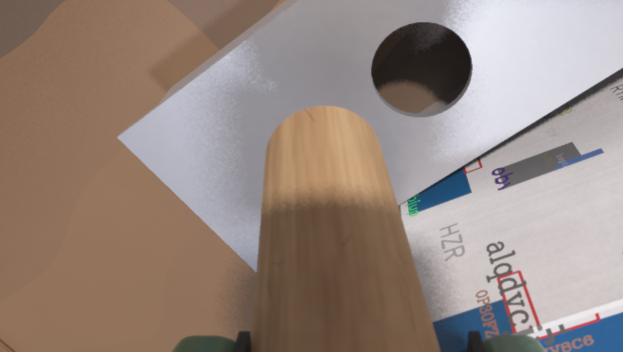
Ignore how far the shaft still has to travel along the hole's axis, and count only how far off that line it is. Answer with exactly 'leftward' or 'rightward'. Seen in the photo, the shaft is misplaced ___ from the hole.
leftward
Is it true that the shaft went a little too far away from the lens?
Yes
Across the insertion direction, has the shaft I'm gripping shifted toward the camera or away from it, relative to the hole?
It has shifted away from the camera.
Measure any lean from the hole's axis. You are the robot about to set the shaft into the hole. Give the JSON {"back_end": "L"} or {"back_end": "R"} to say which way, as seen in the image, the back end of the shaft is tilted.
{"back_end": "R"}
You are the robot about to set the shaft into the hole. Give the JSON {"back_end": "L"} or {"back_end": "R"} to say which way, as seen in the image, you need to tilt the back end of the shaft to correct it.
{"back_end": "L"}
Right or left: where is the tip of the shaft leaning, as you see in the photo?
left
